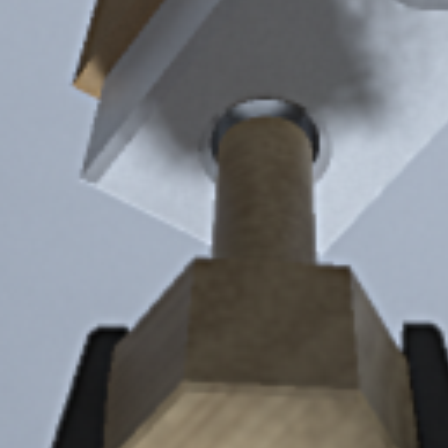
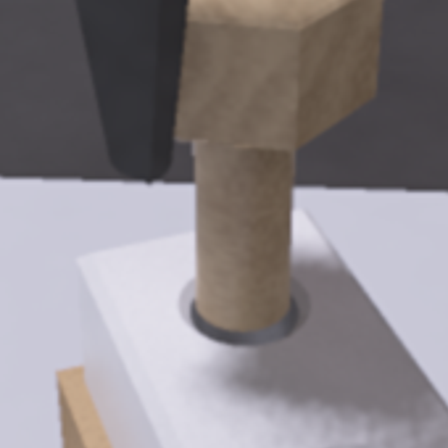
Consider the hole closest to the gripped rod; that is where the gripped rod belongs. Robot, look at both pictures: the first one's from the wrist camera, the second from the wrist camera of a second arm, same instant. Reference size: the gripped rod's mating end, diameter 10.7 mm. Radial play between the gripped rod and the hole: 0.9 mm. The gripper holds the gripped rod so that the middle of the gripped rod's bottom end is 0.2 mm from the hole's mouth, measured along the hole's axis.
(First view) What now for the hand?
It's lined up and straight, so slide it straight in.
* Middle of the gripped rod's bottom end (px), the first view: (265, 153)
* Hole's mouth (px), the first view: (265, 151)
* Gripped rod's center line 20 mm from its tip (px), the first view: (263, 286)
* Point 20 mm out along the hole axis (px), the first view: (263, 283)
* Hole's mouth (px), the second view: (244, 303)
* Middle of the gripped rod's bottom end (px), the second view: (242, 301)
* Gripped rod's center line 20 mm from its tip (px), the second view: (244, 152)
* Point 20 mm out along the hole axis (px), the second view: (246, 155)
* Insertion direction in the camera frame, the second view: [0.01, 0.83, 0.56]
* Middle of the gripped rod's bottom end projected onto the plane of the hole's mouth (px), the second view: (242, 302)
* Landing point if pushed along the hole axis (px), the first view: (265, 152)
